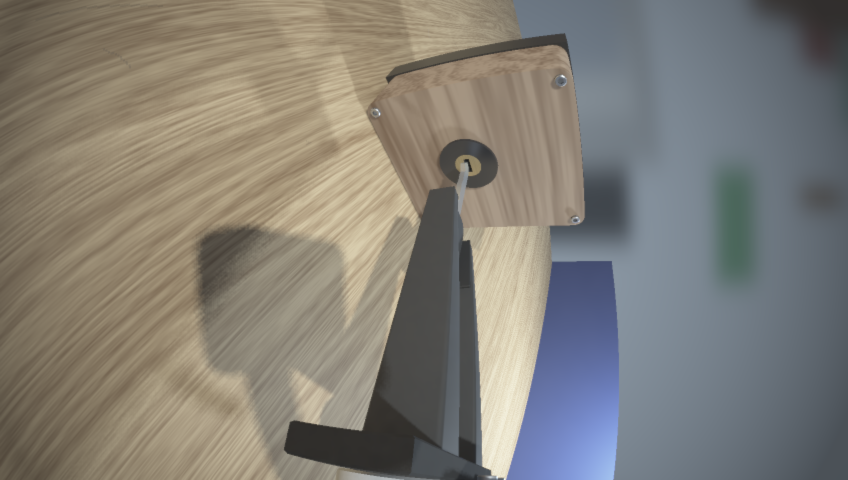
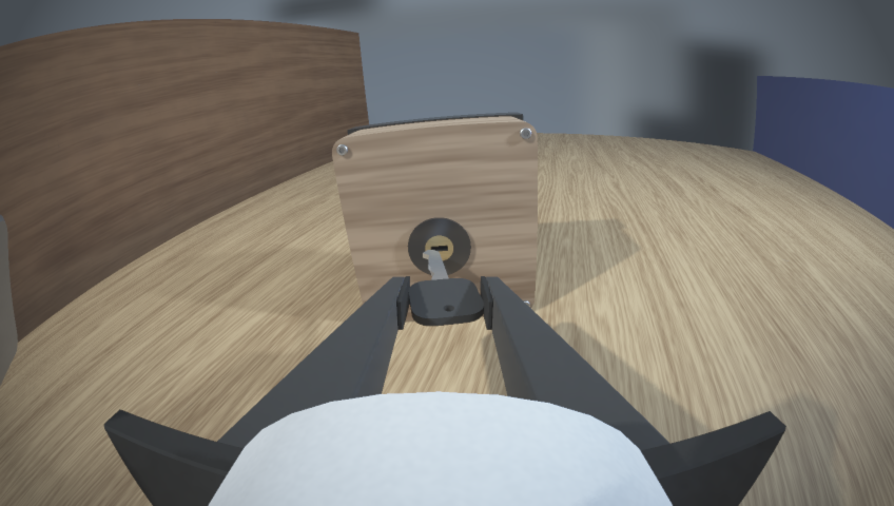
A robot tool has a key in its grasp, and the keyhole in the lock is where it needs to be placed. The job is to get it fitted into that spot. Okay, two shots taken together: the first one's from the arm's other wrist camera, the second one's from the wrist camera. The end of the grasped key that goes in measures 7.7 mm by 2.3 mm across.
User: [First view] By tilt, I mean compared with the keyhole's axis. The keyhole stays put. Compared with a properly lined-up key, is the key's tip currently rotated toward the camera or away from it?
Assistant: The tip is rotated 9° toward the camera.
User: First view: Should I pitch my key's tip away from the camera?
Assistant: Yes.
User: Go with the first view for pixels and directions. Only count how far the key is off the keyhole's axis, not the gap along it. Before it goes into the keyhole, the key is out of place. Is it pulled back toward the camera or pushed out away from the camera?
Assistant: Pulled back
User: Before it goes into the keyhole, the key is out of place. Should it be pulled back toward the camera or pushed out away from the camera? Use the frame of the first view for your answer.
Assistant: Pushed out
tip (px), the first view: [465, 164]
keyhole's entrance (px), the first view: [468, 165]
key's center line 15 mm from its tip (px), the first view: [460, 187]
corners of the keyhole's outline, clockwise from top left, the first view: [463, 159], [468, 158], [473, 171], [467, 172]
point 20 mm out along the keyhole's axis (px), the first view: [460, 190]
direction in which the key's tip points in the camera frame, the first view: [0.22, -0.86, 0.46]
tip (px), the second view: [429, 252]
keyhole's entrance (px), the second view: [439, 248]
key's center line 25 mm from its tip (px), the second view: [437, 277]
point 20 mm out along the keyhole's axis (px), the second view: [438, 268]
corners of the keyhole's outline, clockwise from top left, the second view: [430, 246], [447, 245], [448, 250], [431, 252]
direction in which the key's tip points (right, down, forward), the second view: [-0.17, -0.42, 0.89]
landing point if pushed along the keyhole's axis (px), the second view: [430, 247]
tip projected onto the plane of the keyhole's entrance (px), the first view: [467, 158]
